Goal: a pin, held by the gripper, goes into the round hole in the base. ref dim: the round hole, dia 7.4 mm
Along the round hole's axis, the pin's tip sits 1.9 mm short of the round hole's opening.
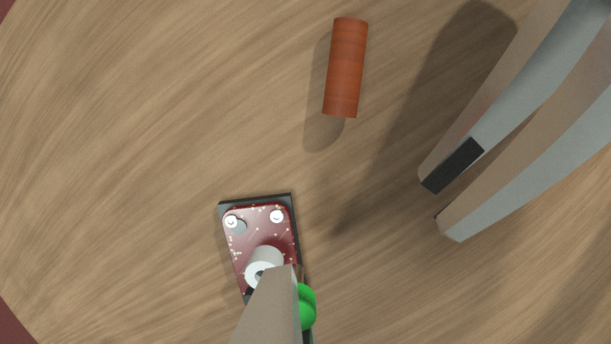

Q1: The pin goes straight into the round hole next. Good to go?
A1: No. Move the pin 13.8 mm left and 8.1 mm farther from the camera. Then guide it straight in.
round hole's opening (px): (262, 277)
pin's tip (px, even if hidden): (296, 269)
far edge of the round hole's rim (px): (262, 283)
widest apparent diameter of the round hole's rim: 17 px
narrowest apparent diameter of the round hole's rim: 13 px
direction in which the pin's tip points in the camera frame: [0.01, -0.25, 0.97]
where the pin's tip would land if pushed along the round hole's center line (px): (296, 266)
